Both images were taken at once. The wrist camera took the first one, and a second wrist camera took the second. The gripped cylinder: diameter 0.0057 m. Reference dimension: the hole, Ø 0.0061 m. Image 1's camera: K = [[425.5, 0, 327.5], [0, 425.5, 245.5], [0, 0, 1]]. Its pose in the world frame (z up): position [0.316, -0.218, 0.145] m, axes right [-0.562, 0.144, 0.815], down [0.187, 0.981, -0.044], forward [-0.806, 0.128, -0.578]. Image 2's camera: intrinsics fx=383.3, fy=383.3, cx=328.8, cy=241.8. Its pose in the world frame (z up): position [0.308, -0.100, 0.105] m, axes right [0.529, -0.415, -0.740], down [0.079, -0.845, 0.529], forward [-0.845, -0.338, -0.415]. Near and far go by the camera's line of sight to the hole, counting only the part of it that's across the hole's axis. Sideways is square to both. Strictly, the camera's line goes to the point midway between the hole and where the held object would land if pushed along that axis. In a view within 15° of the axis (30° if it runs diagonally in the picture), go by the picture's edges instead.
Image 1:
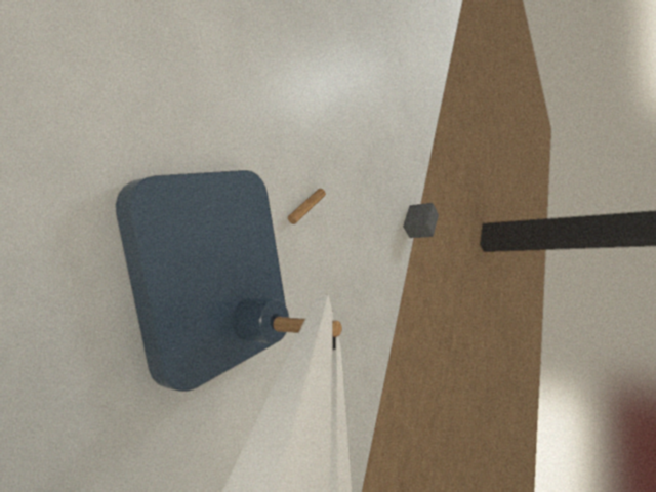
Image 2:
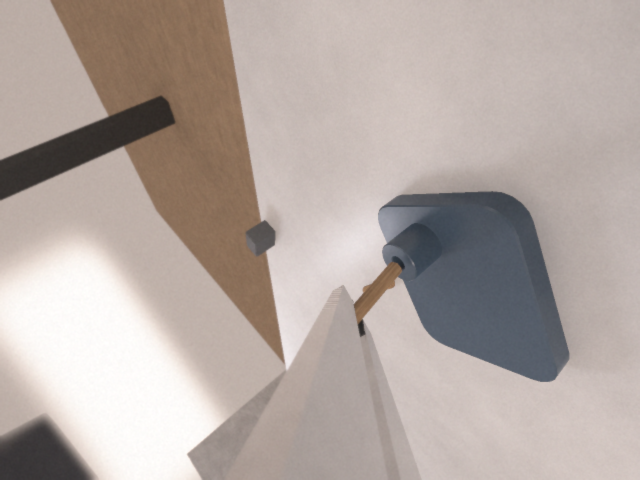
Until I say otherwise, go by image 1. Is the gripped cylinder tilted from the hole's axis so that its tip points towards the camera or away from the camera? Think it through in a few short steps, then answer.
Tip at (278, 324)
30 mm back along its center line: (332, 328)
If it were straight, that would be at (341, 329)
The difference has a component of 7.8 px towards the camera
At about 1.59 px/mm, that's 7.8 / 1.59 = 4.9 mm
Its back end leans asin(4.9 / 30) = 9° that way, so its tip points away from the camera
Answer: Away
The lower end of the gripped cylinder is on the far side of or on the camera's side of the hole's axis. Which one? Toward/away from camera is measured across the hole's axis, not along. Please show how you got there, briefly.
Image 1: tip at (278, 324), hole at (275, 321)
Image 2: tip at (396, 267), hole at (398, 263)
Let g be the gap along the axis, d the offset away from image 1's camera, and s the offset downward in image 1
s ≈ 0.9 mm
In image 1 it looks 1.1 mm out along the axis: 0.74 g + 0.67 d = 1.1
In image 2 it looks 0.6 mm across the axis (down is positive): -0.81 d - 0.59 s = 0.6
Solving: g = 2.8 mm, d = -1.4 mm
Answer: Camera's side
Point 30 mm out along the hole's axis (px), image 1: (337, 326)
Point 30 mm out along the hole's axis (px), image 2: (342, 309)
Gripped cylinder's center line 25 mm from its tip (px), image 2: (358, 311)
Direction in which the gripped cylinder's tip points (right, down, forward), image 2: [0.62, -0.59, 0.51]
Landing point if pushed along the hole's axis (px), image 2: (400, 263)
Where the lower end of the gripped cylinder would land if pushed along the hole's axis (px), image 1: (273, 323)
